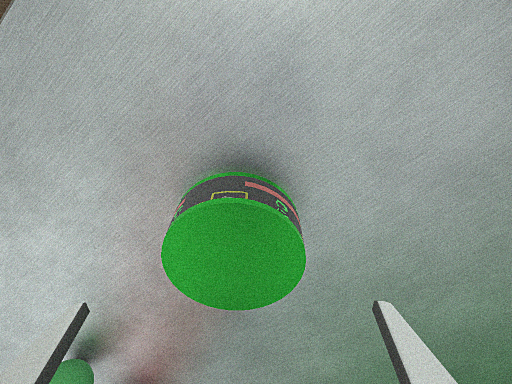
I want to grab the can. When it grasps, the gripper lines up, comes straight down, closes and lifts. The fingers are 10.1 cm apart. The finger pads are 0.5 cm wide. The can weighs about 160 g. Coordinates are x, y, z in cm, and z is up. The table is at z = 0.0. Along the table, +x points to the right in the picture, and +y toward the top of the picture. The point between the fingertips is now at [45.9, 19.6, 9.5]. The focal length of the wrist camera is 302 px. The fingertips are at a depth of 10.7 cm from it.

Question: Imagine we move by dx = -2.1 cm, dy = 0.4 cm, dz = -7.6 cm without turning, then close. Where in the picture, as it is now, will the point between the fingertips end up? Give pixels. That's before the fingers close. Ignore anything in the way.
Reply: [202, 188]

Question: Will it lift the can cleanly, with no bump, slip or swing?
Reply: No

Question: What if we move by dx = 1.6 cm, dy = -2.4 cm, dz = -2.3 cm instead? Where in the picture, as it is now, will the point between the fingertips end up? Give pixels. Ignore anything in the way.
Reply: [271, 299]

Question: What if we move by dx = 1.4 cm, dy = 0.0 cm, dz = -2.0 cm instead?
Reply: [267, 265]

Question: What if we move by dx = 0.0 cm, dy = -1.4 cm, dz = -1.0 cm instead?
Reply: [232, 309]

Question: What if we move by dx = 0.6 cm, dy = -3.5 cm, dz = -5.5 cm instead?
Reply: [251, 266]

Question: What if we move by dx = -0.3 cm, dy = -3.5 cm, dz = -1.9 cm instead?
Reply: [229, 321]

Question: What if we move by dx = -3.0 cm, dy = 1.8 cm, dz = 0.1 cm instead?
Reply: [132, 271]

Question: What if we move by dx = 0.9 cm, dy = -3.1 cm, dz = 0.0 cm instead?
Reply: [255, 356]

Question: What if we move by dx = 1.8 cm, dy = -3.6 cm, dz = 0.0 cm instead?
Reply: [276, 365]
